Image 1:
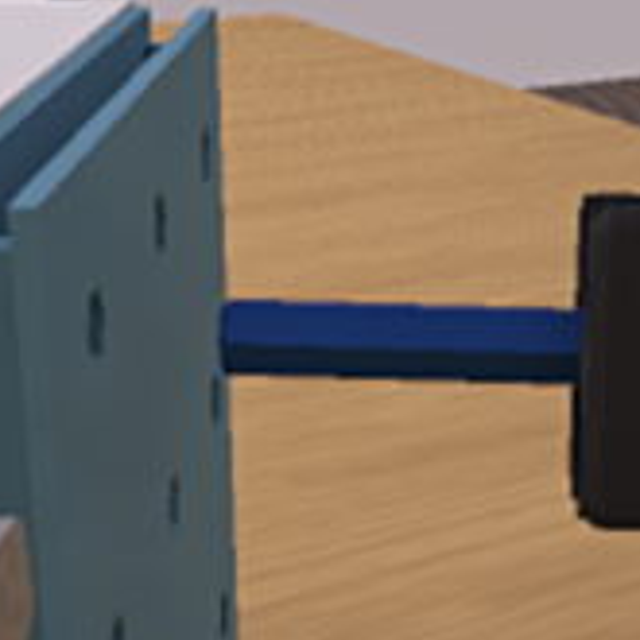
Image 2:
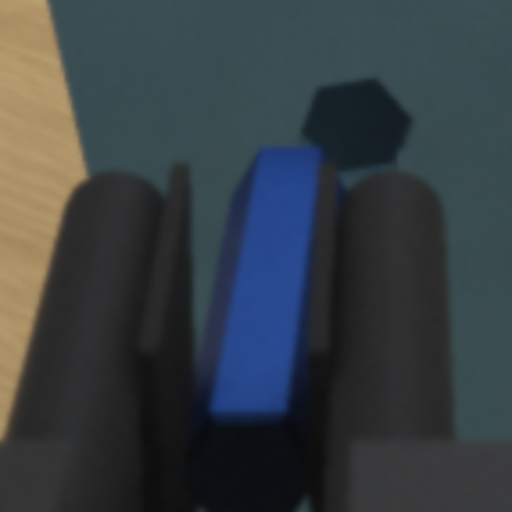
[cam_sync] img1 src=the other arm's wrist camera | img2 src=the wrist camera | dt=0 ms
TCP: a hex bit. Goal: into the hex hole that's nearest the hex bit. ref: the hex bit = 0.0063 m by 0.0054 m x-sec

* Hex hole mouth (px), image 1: (95, 326)
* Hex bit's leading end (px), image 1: (223, 336)
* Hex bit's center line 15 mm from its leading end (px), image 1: (421, 342)
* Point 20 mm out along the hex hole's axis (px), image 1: (353, 333)
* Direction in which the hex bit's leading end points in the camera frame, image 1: [-1.00, -0.03, 0.03]
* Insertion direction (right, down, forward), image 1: [-1.00, -0.03, 0.02]
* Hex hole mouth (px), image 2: (356, 131)
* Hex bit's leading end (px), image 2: (291, 194)
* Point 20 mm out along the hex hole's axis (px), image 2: (347, 260)
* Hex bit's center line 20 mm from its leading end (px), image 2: (269, 339)
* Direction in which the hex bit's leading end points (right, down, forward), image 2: [0.03, -0.41, 0.91]
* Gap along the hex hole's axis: 10.4 mm
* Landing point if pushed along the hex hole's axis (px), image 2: (299, 131)
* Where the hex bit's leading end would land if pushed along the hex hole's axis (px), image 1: (87, 333)

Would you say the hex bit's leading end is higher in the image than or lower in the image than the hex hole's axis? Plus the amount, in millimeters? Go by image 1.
Lower, 0.5 mm

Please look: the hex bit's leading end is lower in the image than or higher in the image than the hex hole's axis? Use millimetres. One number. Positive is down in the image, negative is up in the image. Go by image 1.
0.5

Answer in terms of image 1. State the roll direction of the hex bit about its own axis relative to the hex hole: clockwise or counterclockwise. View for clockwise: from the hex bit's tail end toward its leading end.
Clockwise

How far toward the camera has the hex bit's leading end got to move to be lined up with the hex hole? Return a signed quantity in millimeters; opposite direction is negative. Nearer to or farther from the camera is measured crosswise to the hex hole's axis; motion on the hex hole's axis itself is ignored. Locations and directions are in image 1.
-3.1

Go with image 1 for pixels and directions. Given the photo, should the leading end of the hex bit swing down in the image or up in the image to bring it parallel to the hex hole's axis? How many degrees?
Down, 0.2 degrees

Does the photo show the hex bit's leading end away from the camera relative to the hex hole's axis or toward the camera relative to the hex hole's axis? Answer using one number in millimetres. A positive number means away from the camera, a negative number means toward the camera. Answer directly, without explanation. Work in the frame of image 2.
0.3
